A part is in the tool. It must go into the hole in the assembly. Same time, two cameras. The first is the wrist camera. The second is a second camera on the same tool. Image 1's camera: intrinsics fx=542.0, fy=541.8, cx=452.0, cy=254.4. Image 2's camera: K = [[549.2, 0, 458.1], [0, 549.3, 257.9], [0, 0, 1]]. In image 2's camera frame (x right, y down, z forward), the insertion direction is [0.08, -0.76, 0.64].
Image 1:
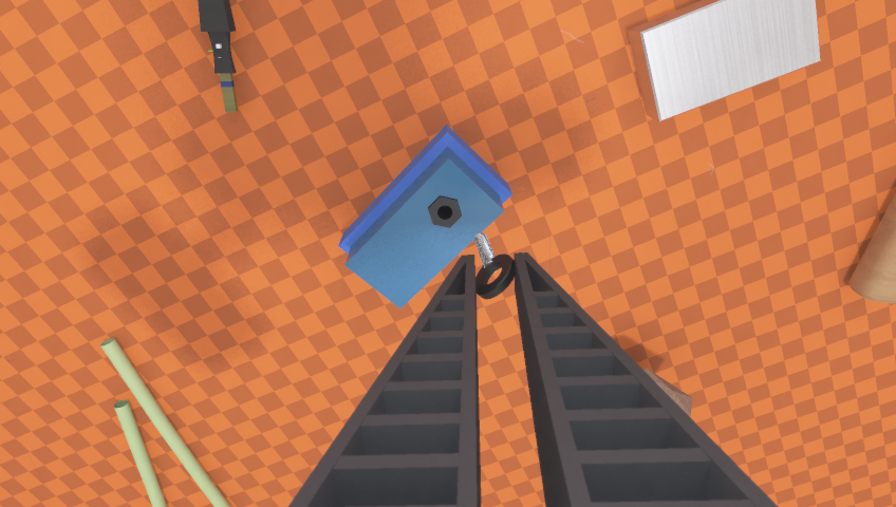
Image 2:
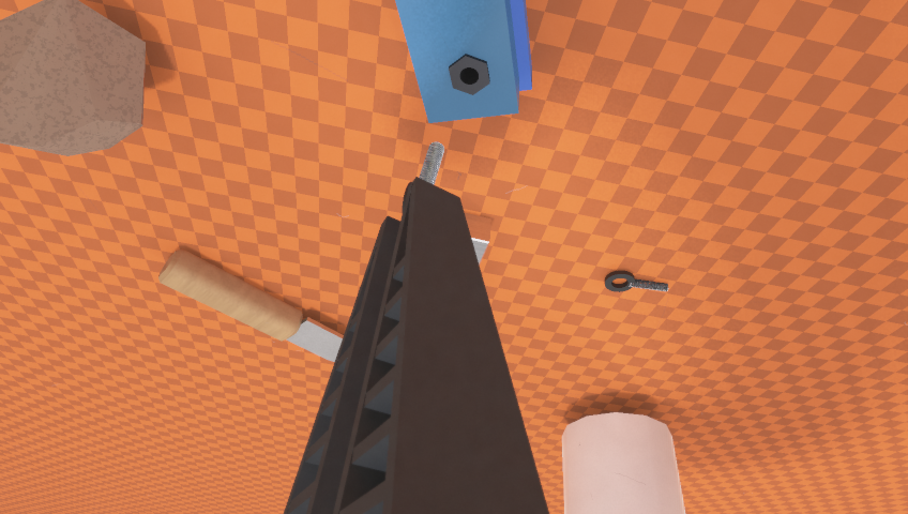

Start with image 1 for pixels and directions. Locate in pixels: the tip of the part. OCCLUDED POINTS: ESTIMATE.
[480, 238]
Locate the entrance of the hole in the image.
[444, 212]
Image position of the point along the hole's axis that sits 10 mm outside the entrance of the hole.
[445, 224]
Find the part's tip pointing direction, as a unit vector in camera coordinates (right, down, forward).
[-0.12, -0.48, 0.87]
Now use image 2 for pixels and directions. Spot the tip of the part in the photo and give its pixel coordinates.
[437, 147]
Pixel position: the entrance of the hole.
[469, 76]
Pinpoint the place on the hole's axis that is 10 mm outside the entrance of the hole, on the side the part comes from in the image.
[466, 98]
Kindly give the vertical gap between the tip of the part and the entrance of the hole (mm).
19.7 mm
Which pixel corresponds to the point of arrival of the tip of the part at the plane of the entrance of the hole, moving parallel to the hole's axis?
[445, 101]
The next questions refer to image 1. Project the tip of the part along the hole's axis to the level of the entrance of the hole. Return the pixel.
[476, 214]
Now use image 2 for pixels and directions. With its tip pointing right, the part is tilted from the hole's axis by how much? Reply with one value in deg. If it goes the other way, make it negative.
5
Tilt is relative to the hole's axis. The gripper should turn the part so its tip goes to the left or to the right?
So the tip goes to the left.
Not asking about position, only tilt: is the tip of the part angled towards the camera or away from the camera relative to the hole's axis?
Towards
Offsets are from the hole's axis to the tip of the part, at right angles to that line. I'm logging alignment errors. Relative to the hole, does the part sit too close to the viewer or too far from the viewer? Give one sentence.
It sits too far from the viewer.
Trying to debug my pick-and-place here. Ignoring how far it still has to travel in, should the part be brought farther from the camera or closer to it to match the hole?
Closer
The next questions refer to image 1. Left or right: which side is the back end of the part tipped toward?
Right
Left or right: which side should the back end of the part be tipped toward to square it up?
Left
